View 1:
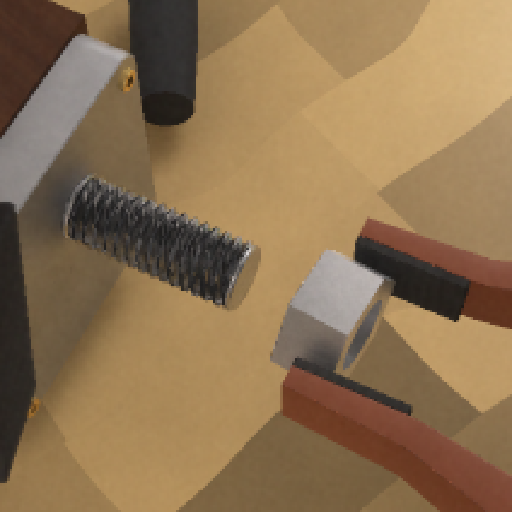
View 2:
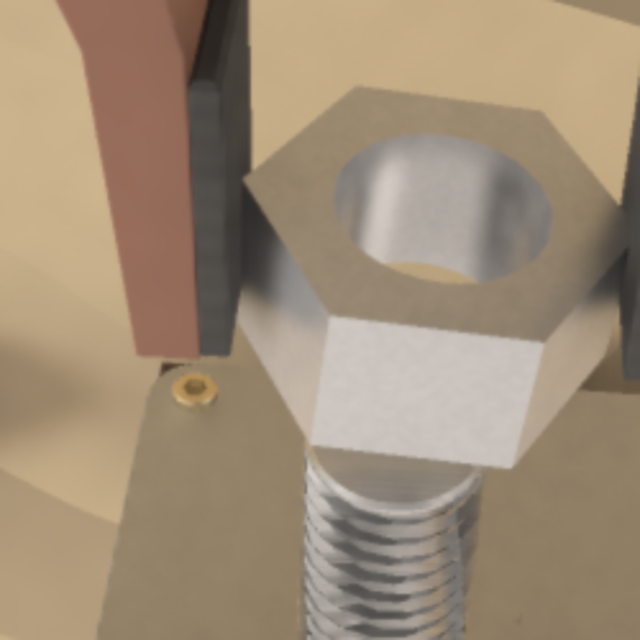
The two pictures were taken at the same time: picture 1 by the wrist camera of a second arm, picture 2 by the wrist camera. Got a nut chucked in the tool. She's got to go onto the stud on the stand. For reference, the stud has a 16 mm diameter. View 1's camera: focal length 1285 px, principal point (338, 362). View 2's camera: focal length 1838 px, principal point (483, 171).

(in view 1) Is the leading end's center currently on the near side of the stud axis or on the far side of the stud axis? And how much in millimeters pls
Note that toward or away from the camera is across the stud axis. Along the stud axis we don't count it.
Near side, 2 mm

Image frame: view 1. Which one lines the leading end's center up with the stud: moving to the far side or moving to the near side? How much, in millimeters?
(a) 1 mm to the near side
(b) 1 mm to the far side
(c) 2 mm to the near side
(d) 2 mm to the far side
d

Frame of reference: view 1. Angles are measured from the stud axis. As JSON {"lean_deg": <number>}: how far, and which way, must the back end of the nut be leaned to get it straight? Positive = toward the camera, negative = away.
{"lean_deg": -2}

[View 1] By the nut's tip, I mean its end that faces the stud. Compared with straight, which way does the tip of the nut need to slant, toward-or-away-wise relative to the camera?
Toward the camera

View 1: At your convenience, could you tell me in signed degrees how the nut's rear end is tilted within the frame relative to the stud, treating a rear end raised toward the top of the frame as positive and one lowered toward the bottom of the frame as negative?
-4°

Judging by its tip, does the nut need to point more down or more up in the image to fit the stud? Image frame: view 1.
down
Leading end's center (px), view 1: (305, 305)
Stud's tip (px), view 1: (245, 279)
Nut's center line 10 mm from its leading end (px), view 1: (347, 327)
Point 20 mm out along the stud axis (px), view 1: (331, 316)
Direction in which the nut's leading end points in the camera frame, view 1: [-0.87, -0.46, 0.17]
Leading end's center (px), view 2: (418, 334)
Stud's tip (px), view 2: (397, 436)
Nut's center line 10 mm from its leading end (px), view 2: (436, 241)
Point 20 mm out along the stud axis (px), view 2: (411, 262)
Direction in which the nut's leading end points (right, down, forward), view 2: [-0.16, 0.75, 0.64]
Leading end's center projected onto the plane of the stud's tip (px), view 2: (407, 456)
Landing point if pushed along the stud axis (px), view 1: (243, 278)
